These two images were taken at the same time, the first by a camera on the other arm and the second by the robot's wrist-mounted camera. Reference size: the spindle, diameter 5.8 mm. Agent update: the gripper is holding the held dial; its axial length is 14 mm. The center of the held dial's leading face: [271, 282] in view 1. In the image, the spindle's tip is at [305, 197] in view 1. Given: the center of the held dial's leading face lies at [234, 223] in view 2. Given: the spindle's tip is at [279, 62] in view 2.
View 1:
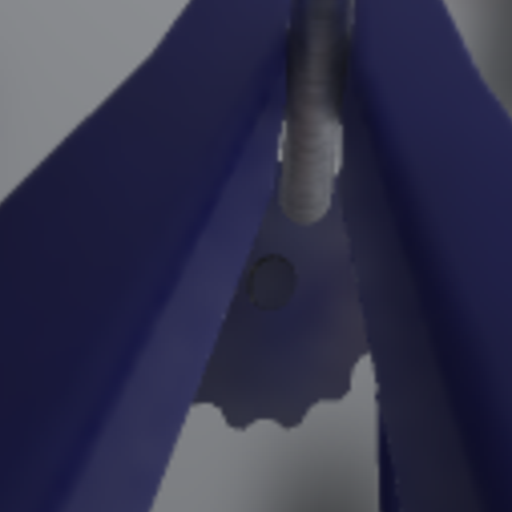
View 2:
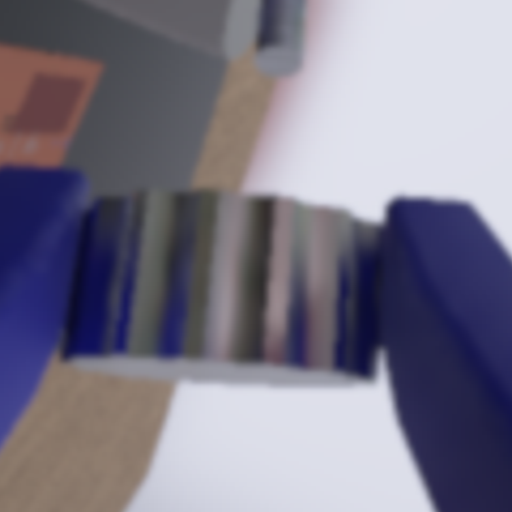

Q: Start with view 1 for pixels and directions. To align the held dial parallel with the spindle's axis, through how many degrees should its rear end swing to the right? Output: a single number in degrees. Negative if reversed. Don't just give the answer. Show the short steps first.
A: Leading end at [271, 282]
10 mm back along its center line: [273, 284]
If it were straight, that would be at [270, 314]
The difference has a component of 1.1 px to the right
At about 7.57 px/mm, that's 1.1 / 7.57 = 0.1 mm
Its rear end leans asin(0.1 / 10) = 1° that way, so its leading end points to the left
Answer: -1

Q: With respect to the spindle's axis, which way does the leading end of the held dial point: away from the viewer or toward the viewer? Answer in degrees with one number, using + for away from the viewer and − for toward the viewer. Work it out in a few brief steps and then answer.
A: Leading end at [271, 282]
10 mm back along its center line: [273, 284]
If it were straight, that would be at [270, 314]
The difference has a component of 28.8 px away from the viewer
At about 8.35 px/mm, that's 28.8 / 8.35 = 3.4 mm
Its rear end leans asin(3.4 / 10) = 20° that way, so its leading end points toward the viewer
Answer: -20

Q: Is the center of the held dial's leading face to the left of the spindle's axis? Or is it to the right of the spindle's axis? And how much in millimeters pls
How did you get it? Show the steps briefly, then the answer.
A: Leading end at [271, 282], spindle at [305, 197]
Gap along the axis ≈ 21.6 mm
Pushed straight on, it lands at [275, 201]
Its miss has a component of 29.5 px to the left
Scale that way ≈ 8.88 px/mm
Offset = 29.5 / 8.88 = 3.3 mm
Answer: Left, 3.3 mm

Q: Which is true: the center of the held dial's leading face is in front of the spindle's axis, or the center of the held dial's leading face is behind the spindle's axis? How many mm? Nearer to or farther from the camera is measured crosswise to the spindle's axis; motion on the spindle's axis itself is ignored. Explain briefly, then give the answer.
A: View 1: leading end at [271, 282], spindle at [305, 197]
View 2: leading end at [234, 223], spindle at [279, 62]
Let g be the gap along the axis, d the offset away from view 1's camera, and s the offset to the right in view 1
s ≈ -3.3 mm
In view 1 it looks 9.7 mm out along the axis: 0.42 g - 0.91 d - 0.03 s = 9.7
In view 2 it looks 16.3 mm out along the axis: 0.77 g + 0.63 d + 0.04 s = 16.3
Solving: g = 21.8 mm, d = -0.5 mm
Answer: In front, 0.5 mm
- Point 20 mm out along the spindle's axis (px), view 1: [299, 273]
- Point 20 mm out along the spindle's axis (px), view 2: [268, 215]
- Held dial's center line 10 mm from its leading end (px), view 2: [224, 330]
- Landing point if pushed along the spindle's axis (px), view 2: [251, 56]
